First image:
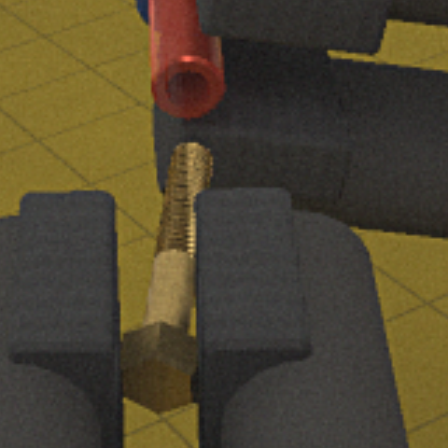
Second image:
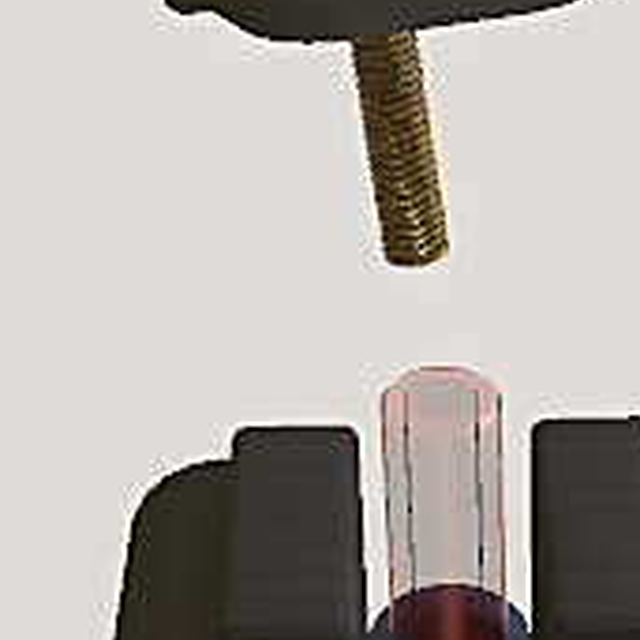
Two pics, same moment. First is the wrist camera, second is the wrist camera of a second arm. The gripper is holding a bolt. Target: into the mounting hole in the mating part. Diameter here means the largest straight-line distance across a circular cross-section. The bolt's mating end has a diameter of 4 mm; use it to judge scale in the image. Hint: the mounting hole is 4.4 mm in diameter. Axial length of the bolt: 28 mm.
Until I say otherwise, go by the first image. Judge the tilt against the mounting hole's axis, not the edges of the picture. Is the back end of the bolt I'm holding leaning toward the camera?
No.

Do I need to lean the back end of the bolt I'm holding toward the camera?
Yes.

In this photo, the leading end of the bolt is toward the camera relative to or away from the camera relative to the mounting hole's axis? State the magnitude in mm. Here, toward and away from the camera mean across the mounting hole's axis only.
1.0 mm away

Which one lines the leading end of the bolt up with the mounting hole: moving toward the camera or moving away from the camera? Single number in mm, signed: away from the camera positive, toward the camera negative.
-1.0

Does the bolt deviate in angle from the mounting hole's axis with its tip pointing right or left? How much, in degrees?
8° right

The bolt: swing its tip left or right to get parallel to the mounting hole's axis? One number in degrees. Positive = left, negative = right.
8
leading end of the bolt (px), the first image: (192, 158)
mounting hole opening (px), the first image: (188, 89)
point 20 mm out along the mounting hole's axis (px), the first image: (196, 213)
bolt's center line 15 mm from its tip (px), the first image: (174, 270)
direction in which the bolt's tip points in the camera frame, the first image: [0.17, -0.50, 0.85]
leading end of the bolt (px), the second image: (417, 254)
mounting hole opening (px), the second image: (440, 397)
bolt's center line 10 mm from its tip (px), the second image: (392, 94)
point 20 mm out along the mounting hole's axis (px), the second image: (428, 103)
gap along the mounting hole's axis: 10.2 mm
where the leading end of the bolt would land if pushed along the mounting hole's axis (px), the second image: (423, 399)
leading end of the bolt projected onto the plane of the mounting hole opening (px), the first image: (188, 98)
